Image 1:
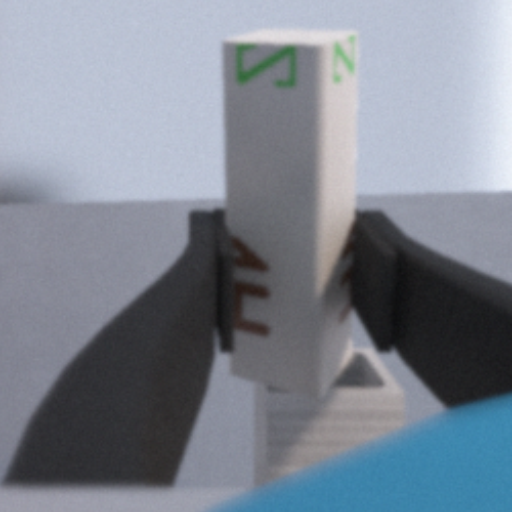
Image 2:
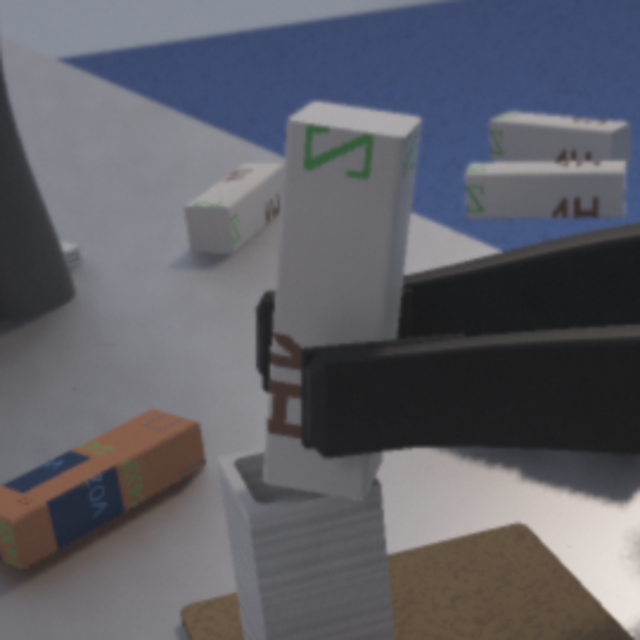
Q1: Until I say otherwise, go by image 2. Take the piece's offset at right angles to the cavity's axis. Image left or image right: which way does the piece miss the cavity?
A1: Image right

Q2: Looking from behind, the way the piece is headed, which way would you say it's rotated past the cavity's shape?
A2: Clockwise.

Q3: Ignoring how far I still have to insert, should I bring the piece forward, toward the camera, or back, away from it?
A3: I should bring it back.

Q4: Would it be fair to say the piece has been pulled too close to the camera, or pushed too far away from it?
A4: pulled

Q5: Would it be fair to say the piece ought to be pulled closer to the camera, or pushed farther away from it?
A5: pushed

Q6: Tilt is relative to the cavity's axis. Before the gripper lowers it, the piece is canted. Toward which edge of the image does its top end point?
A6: Right

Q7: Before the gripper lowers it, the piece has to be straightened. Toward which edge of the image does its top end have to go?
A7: Left

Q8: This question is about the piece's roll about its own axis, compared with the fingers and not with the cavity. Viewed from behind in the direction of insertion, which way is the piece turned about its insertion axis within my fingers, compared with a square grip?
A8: Clockwise

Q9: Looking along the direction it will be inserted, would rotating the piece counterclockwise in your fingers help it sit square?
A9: Yes
